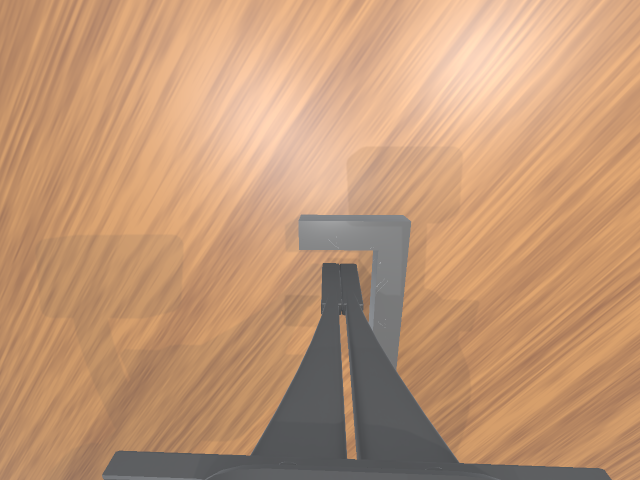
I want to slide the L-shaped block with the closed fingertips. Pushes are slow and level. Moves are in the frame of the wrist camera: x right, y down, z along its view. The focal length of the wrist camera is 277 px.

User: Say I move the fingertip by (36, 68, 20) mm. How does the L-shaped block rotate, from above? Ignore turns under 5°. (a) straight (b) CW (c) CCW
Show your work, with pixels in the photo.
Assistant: The push goes from (339, 268) to (389, 363).
In the photo, it goes mostly down.
The center of mass is at (373, 291).
The push's line passes left of the center of mass.
Pushing down, left of the center of mass, turns it counterclockwise.
Answer: c

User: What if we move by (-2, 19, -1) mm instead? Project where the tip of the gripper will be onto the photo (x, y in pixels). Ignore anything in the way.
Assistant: (335, 299)

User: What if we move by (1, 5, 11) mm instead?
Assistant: (339, 274)

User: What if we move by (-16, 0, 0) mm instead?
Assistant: (312, 268)
